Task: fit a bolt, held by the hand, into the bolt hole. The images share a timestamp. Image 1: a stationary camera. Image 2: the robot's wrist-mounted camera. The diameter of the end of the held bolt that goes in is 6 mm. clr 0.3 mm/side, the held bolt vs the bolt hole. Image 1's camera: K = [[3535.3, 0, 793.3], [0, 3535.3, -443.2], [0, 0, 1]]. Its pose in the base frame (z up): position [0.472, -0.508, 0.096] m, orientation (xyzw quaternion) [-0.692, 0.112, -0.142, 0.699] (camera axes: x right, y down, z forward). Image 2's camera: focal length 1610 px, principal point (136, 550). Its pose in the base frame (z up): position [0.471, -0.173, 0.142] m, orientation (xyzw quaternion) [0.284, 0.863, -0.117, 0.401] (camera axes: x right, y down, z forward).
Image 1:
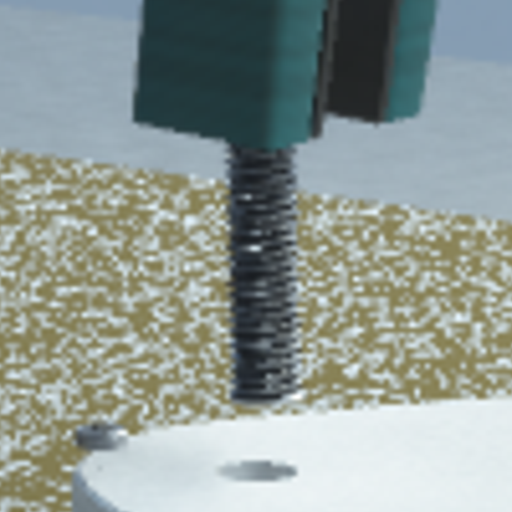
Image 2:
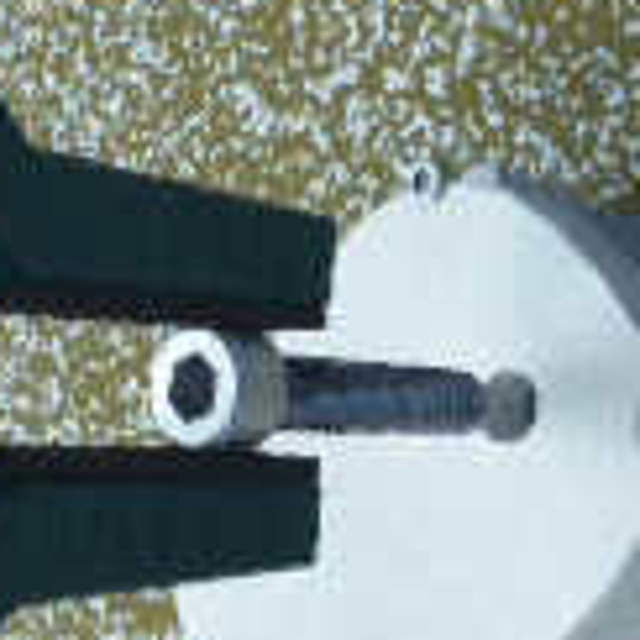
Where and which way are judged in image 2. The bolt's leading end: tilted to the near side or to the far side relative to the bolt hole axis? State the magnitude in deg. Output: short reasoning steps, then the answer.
If it were straight, the bolt would be seen about 38° from end-on
It's seen about 34° from end-on
Its tail end leans 38 - 34 = 4° to the near side, so its leading end points to the far side
Final answer: far side, 4°
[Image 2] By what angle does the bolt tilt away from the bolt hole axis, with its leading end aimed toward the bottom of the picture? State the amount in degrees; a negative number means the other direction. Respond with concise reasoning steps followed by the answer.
Leading end at (458, 404)
30 mm back along its center line: (221, 389)
If it were straight, that would be at (199, 390)
The difference has a component of 2.3 px toward the top of the picture
At about 13.93 px/mm, that's 2.3 / 13.93 = 0.2 mm
Its tail end leans asin(0.2 / 30) = 0° that way
Final answer: 0
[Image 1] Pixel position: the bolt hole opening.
(256, 471)
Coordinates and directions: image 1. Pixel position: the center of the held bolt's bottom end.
(267, 399)
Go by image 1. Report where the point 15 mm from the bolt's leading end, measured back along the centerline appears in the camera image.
(262, 209)
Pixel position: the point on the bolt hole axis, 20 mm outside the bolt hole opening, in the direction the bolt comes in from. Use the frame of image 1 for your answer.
(267, 218)
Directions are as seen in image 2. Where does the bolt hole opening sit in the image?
(506, 406)
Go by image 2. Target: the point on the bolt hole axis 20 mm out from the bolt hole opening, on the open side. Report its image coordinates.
(352, 398)
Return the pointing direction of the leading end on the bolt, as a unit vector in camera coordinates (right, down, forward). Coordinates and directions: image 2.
[0.71, -0.03, 0.71]
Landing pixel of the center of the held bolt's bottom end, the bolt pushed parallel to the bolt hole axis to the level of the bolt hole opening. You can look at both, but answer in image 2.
(500, 406)
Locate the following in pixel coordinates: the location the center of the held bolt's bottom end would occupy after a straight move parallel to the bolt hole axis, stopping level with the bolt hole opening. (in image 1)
(264, 472)
